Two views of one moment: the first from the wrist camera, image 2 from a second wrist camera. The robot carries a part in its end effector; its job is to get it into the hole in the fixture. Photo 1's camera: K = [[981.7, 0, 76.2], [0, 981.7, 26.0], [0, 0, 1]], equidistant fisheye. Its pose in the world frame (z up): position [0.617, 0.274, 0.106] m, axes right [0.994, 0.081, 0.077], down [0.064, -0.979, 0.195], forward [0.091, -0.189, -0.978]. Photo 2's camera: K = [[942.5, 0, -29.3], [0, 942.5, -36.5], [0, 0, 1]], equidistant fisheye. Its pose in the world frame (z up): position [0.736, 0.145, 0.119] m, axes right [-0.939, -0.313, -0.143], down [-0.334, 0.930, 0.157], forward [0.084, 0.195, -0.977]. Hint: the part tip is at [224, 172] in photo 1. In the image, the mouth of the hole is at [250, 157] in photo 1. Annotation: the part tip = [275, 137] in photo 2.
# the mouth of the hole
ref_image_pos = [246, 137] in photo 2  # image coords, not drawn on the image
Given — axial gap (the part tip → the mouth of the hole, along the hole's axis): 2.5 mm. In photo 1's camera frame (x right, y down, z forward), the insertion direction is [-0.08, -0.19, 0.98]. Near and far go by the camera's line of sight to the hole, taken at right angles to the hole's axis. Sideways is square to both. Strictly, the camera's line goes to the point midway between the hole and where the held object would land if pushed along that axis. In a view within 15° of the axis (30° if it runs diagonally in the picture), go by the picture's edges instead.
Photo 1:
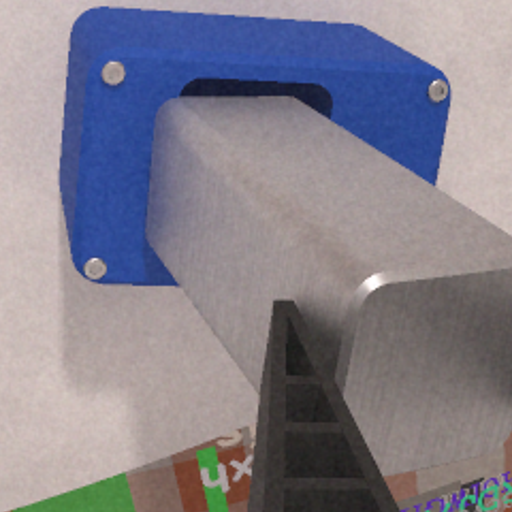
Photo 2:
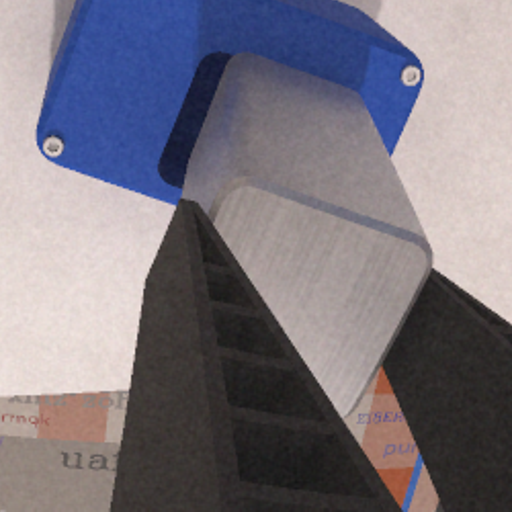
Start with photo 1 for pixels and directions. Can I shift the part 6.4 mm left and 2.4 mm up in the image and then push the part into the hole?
Not yet. That move goes the wrong way. Swing the part's tail end 8.1° left, pivoting on its leading end. Move the part 6.4 mm right and 2.4 mm up in the image. Then push it straight in.
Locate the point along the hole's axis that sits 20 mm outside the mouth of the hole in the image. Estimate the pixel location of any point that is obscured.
[273, 188]
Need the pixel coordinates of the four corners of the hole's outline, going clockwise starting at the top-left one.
[181, 76], [335, 84], [312, 232], [163, 228]
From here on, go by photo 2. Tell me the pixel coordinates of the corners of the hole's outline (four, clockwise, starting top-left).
[205, 45], [340, 93], [282, 222], [151, 178]
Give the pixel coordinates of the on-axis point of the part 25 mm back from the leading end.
[278, 171]
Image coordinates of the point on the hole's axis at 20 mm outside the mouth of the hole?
[258, 166]
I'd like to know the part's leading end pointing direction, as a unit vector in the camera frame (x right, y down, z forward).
[0.28, -0.11, 0.95]
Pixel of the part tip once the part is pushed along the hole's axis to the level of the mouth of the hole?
[273, 134]
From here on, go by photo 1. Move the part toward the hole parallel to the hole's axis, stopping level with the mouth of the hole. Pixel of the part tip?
[222, 168]
